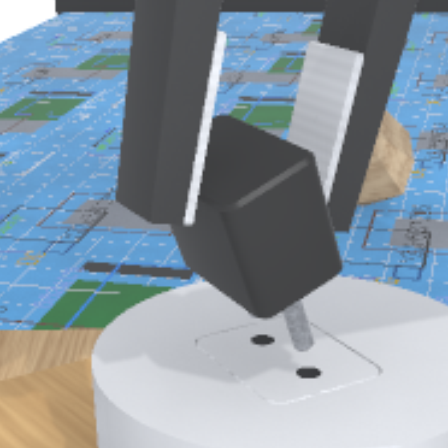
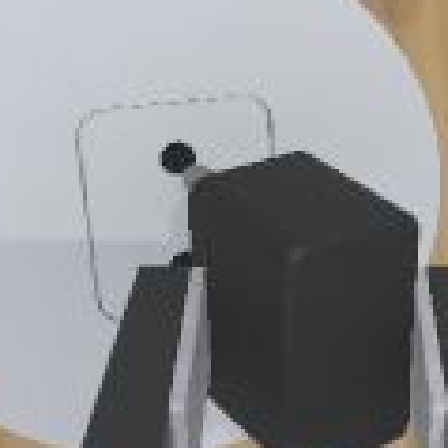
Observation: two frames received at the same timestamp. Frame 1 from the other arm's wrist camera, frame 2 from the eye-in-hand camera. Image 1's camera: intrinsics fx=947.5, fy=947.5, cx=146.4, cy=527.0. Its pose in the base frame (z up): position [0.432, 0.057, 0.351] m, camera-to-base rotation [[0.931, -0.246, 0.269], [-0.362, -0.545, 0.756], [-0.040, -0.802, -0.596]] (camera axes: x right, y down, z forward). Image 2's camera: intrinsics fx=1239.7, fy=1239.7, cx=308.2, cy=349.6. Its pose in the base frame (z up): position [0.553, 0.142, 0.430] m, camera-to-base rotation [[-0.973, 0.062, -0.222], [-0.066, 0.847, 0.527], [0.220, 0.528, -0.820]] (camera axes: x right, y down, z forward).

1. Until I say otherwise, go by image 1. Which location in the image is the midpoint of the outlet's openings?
(285, 355)

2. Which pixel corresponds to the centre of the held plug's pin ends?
(281, 329)

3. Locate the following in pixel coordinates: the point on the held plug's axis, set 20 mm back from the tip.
(256, 253)

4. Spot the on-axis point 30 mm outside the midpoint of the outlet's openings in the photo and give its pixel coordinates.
(291, 224)

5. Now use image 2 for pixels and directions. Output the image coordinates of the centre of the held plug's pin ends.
(197, 232)

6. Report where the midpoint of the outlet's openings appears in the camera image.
(182, 213)

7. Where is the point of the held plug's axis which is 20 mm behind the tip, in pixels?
(265, 284)

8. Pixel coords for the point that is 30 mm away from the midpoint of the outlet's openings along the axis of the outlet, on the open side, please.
(211, 308)

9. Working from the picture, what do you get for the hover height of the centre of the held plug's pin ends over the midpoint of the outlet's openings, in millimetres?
7 mm

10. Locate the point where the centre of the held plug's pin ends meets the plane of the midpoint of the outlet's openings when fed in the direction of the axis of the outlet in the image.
(190, 213)

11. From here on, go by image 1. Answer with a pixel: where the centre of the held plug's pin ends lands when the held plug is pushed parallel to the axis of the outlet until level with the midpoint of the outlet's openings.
(279, 357)

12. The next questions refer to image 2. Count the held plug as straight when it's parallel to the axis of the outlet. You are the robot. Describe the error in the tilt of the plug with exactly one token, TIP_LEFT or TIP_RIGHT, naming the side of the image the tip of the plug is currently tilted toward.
TIP_LEFT

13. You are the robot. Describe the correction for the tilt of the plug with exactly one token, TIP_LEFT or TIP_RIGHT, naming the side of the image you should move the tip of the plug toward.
TIP_RIGHT
